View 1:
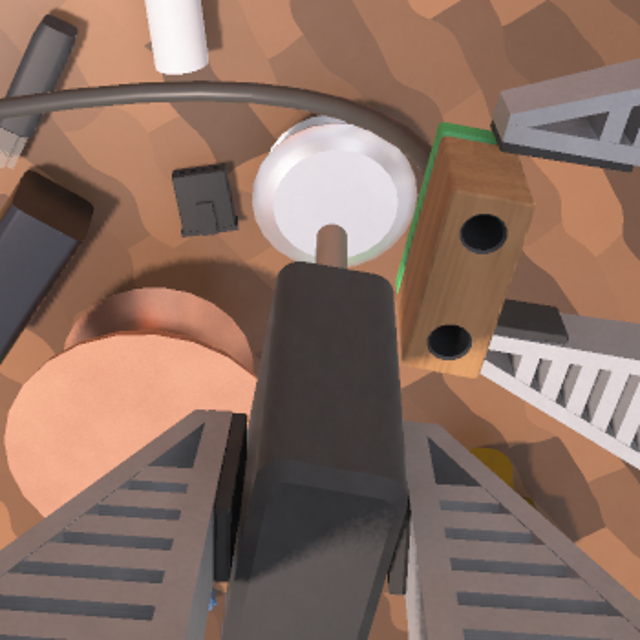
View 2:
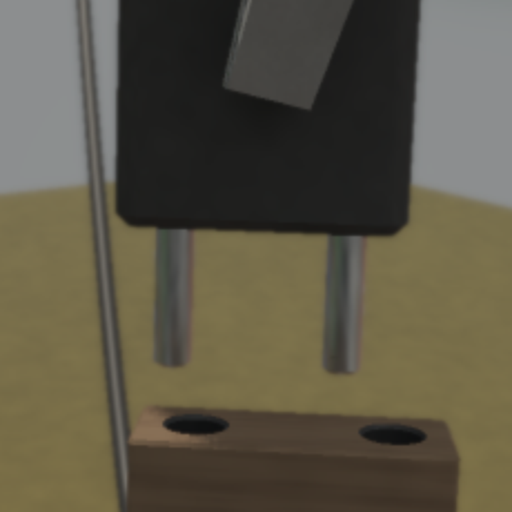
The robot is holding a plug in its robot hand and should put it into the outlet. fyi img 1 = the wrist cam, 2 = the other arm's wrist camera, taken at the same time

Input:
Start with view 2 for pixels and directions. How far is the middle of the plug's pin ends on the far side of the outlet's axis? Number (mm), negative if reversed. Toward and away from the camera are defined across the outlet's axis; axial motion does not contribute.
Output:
20.4

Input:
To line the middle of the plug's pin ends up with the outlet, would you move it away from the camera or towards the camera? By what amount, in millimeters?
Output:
20.4 mm towards

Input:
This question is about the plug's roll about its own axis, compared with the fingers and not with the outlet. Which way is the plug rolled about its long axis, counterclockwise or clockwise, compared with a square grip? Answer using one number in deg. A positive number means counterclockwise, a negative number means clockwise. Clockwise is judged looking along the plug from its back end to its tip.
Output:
-8
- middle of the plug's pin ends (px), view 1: [319, 291]
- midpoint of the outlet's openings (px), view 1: [465, 289]
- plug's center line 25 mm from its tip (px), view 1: [315, 405]
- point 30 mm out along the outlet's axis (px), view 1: [491, 434]
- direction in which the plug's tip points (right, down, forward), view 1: [0.08, -0.44, 0.89]
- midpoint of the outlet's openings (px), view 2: [293, 429]
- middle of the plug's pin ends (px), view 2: [256, 367]
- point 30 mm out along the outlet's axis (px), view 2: [306, 118]
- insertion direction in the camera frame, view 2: [-0.03, 0.99, 0.16]
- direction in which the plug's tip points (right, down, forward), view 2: [-0.03, 0.99, 0.16]
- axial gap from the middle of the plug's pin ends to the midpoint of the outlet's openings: 0.4 mm
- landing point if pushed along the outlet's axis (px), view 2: [256, 371]
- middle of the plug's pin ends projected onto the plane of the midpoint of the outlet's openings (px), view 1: [320, 289]
